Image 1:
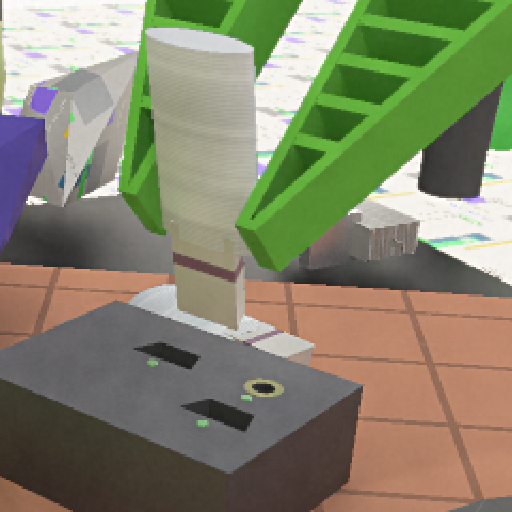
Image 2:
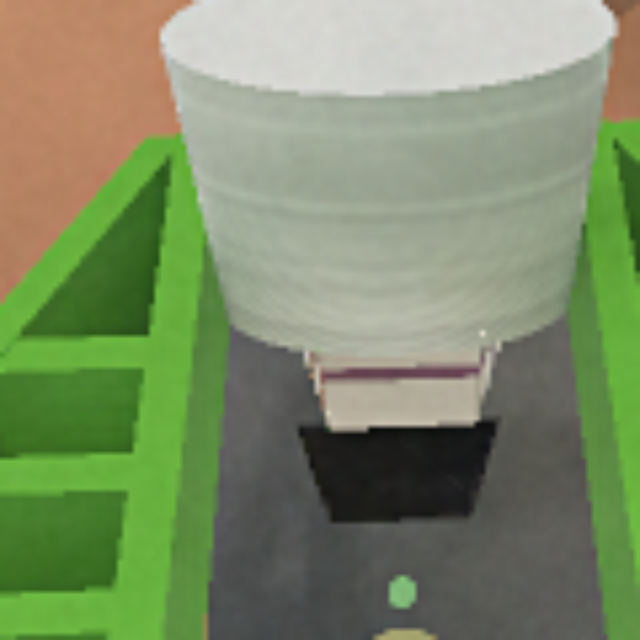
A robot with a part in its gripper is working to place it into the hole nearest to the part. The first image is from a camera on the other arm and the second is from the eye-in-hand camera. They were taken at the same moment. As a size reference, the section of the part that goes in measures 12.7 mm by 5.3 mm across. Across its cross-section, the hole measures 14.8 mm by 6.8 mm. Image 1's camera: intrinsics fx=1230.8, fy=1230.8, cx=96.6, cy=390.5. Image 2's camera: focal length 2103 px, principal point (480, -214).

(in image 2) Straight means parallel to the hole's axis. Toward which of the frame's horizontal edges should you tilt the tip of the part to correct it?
Toward the top edge
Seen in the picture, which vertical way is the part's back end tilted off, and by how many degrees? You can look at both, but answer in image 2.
Up, 15°
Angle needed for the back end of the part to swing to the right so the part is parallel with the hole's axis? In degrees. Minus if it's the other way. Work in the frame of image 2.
1
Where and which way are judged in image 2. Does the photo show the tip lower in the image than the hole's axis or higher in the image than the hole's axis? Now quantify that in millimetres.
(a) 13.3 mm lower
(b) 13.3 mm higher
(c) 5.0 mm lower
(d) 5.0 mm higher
d
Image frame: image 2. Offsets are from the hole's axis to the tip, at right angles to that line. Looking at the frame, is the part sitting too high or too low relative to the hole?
Too high
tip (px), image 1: (215, 313)
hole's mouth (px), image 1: (221, 412)
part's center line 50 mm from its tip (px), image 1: (197, 41)
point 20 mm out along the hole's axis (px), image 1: (231, 313)
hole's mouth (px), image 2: (399, 470)
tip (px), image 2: (401, 386)
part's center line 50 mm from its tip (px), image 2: (389, 31)
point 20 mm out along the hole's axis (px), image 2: (402, 469)
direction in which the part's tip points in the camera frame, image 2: [-0.02, 0.54, 0.84]
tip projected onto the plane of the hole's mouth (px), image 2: (398, 398)
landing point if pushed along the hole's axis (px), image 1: (206, 421)
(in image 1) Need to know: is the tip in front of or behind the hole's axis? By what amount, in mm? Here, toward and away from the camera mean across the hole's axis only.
in front, 4.2 mm
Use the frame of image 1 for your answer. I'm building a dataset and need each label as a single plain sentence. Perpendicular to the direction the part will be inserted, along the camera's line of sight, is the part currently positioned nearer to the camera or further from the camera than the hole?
It is positioned nearer to the camera.
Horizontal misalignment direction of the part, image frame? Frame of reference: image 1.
left
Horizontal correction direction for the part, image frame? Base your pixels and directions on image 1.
right
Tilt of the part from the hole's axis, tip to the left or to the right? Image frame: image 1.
right
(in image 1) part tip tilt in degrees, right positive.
7
